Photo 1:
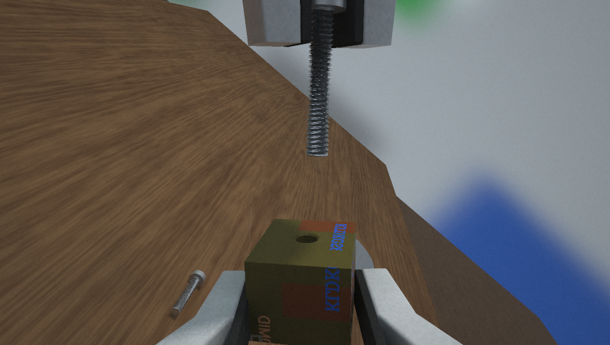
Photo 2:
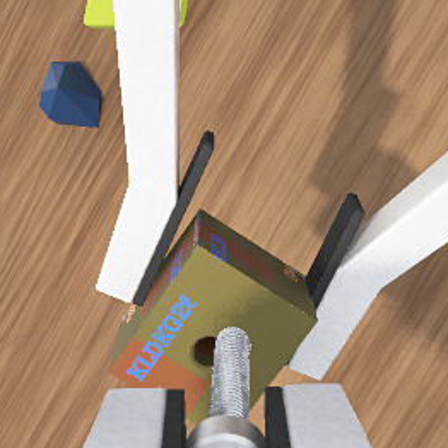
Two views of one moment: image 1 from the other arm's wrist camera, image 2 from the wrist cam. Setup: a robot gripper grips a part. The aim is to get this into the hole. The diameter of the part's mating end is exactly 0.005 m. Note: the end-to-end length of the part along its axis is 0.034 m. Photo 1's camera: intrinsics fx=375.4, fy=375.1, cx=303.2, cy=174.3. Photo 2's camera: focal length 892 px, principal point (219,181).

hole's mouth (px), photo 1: (306,237)
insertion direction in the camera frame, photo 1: [0.02, 0.97, 0.24]
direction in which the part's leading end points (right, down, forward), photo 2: [0.04, -0.25, 0.97]
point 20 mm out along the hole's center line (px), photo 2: (208,410)
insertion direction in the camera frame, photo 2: [-0.01, -0.26, 0.97]
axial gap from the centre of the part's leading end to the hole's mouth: 25 mm
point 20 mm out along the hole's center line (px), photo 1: (305,165)
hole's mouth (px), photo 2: (209,353)
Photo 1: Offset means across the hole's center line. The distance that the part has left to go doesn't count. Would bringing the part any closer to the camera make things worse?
Yes
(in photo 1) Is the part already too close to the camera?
Yes
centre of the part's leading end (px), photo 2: (233,341)
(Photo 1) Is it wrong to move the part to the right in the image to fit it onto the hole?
Yes
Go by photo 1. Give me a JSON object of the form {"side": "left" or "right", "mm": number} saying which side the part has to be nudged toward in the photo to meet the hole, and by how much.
{"side": "left", "mm": 3}
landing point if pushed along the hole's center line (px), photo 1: (317,262)
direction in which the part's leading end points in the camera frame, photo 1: [-0.03, 0.97, 0.23]
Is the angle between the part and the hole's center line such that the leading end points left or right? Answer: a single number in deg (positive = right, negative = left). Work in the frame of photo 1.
-3
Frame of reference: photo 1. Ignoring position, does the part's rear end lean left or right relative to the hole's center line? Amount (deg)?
right, 3°
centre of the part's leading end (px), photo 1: (316,155)
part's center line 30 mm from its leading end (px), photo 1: (322,5)
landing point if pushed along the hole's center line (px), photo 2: (229,277)
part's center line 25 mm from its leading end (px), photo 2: (227,432)
